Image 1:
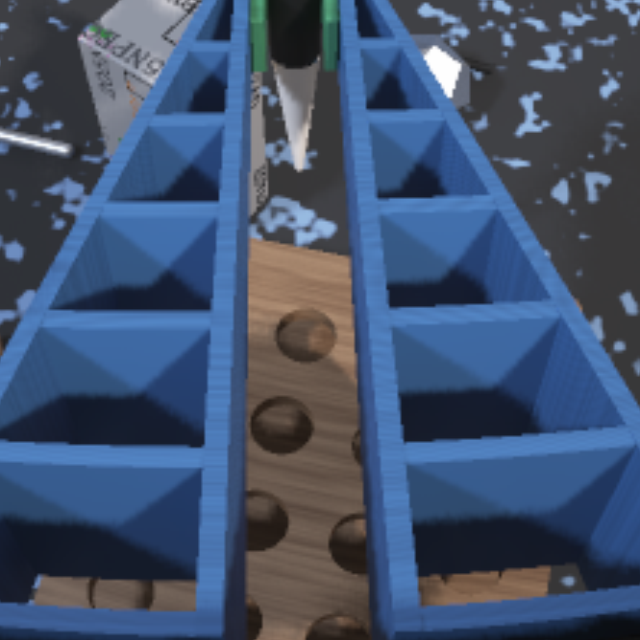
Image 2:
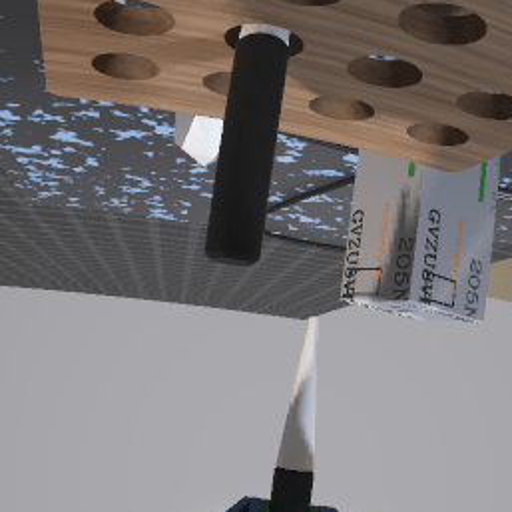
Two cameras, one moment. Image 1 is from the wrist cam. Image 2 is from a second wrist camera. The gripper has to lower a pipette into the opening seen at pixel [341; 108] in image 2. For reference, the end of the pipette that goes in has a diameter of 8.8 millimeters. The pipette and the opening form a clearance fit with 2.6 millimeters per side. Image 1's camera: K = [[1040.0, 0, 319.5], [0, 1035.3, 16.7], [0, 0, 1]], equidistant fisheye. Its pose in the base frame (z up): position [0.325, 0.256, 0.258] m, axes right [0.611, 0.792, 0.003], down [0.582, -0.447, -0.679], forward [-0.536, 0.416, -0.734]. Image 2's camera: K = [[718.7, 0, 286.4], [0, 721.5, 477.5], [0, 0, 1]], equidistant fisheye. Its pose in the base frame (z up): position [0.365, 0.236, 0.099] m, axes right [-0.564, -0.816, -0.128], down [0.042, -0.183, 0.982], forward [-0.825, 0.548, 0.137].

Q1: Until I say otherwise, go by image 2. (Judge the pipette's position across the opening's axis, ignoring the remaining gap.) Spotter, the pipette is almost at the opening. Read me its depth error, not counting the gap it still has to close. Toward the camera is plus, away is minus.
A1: -17 mm

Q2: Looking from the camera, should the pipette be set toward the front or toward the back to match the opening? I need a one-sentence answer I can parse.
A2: It should be set toward the front.
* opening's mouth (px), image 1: (305, 335)
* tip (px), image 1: (299, 167)
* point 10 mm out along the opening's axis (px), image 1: (305, 316)
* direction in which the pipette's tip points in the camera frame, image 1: [0.00, 0.71, 0.71]
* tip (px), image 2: (313, 317)
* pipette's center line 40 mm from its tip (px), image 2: (291, 490)
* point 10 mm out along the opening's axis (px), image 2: (336, 152)
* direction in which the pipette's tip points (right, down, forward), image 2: [0.12, -0.98, -0.17]
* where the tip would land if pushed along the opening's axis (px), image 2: (337, 134)
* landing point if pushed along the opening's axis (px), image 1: (301, 271)
